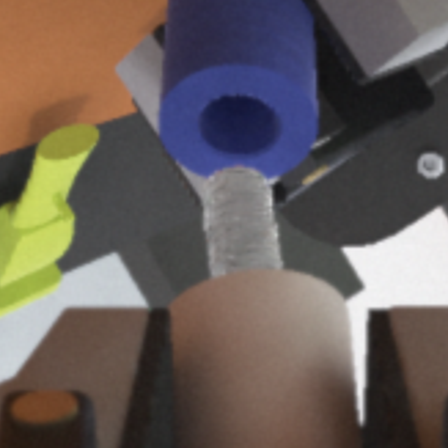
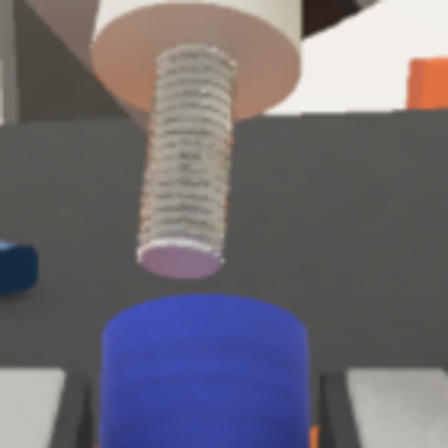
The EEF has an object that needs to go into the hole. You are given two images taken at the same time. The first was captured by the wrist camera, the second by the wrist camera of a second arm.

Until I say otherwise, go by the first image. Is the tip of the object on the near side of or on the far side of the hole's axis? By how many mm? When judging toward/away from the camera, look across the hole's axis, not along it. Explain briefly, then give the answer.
The first image: leading end at (235, 189), hole at (238, 127)
The second image: leading end at (179, 262), hole at (205, 340)
Let g be the gap along the axis, d the offset away from the first image's camera, and s the offset to the right in the first image
s ≈ -0.1 mm
In the first image it looks 6.9 mm out along the axis: 0.68 g + 0.73 d = 6.9
In the second image it looks -2.3 mm across the axis (right is positive): -0.77 d + 0.64 s = -2.3
Solving: g = 7.0 mm, d = 2.9 mm
So: far side, 2.9 mm
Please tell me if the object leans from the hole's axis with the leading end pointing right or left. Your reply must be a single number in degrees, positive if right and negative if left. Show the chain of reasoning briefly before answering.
Leading end at (235, 189)
30 mm back along its center line: (264, 411)
If it were straight, that would be at (231, 414)
The difference has a component of 32.6 px right
At about 10.22 px/mm, that's 32.6 / 10.22 = 3.2 mm
Its back end leans asin(3.2 / 30) = 6° that way, so its leading end points left
So: -6
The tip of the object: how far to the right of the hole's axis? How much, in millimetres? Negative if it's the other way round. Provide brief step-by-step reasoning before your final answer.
Leading end at (235, 189), hole at (238, 127)
Gap along the axis ≈ 7.0 mm
Pushed straight in, it lands at (236, 146)
Its miss has a component of 1.2 px left
Scale that way ≈ 8.56 px/mm
Offset = 1.2 / 8.56 = 0.1 mm
So: -0.1
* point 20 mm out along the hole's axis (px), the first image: (235, 260)
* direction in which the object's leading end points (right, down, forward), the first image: [-0.12, -0.81, 0.58]
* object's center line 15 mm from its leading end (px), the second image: (192, 115)
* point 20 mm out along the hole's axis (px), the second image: (205, 150)
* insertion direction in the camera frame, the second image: [0.00, 0.94, -0.34]
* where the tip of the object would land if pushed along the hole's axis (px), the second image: (178, 332)
